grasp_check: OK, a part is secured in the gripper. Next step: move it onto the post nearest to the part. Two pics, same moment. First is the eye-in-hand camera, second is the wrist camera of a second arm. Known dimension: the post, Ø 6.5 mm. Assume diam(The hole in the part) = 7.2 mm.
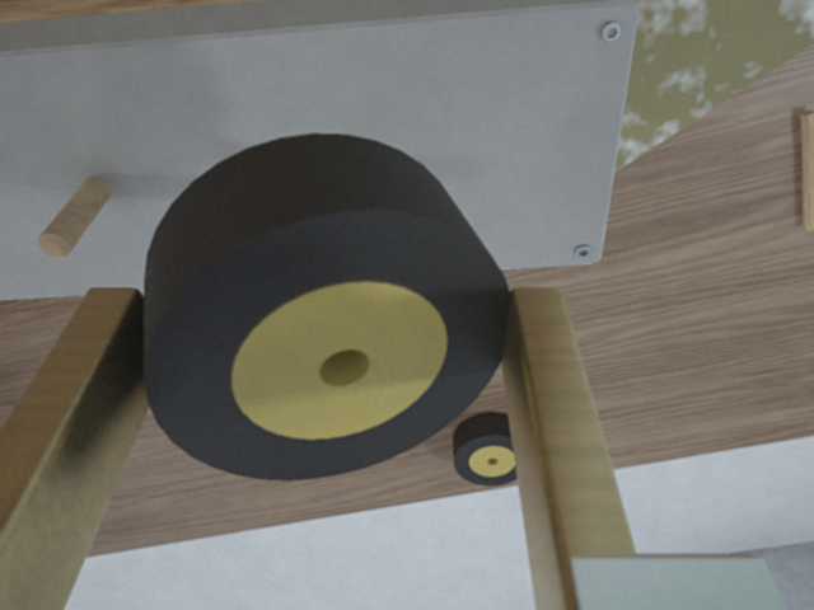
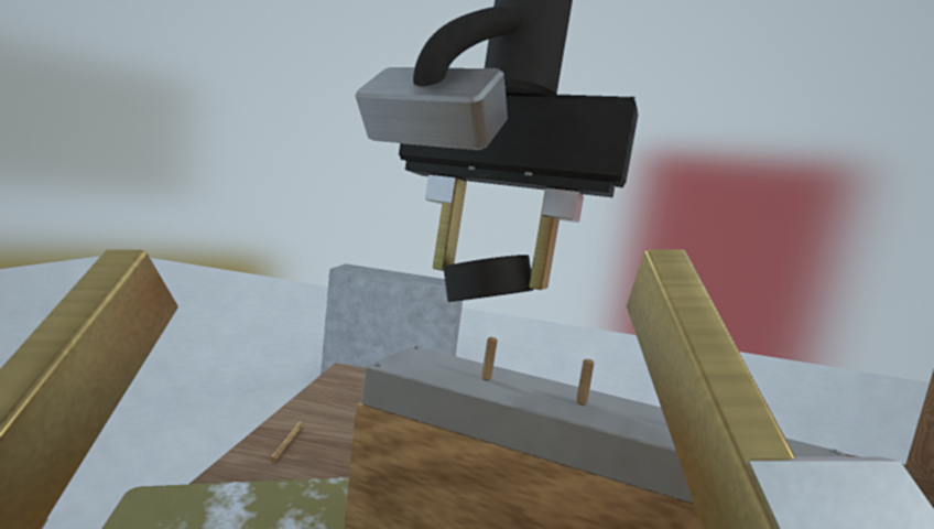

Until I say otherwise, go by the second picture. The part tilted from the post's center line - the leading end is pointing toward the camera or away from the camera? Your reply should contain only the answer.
Toward

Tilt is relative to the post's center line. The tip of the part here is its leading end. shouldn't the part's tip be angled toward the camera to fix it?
no

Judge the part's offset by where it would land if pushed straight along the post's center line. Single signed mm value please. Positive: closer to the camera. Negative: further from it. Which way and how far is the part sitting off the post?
7.0

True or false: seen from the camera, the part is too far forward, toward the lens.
True

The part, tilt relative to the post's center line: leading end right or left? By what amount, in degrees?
17 deg right
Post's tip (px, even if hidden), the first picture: (322, 231)
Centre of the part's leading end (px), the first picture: (315, 278)
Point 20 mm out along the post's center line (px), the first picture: (309, 295)
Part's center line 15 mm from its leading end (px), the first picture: (335, 339)
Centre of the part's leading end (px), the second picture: (490, 296)
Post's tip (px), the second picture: (492, 337)
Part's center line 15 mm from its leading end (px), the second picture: (487, 271)
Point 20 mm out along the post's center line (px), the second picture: (498, 305)
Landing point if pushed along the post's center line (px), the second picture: (483, 338)
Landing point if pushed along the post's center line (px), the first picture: (331, 196)

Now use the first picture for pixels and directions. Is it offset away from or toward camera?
Toward

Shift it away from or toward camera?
Away
